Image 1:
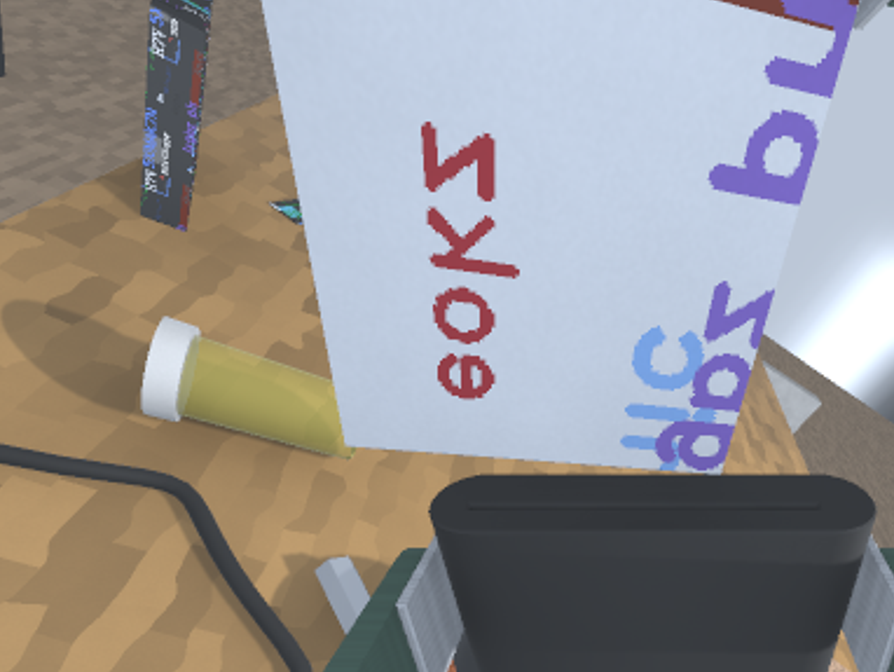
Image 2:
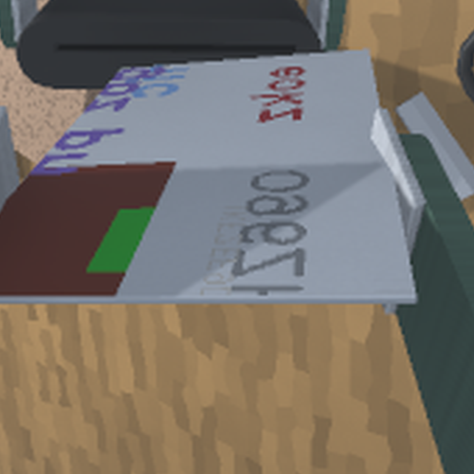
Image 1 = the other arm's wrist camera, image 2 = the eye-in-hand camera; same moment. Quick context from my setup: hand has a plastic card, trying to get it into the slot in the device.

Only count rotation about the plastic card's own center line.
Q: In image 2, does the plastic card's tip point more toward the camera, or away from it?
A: Away

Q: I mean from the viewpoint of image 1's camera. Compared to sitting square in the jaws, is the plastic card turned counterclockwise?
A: Yes

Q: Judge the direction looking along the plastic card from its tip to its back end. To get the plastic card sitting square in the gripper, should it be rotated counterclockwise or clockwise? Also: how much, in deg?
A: 8.2° counterclockwise

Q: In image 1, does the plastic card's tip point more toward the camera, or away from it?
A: Away

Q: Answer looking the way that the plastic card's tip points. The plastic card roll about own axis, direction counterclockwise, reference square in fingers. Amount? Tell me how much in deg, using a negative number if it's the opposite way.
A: +8.2
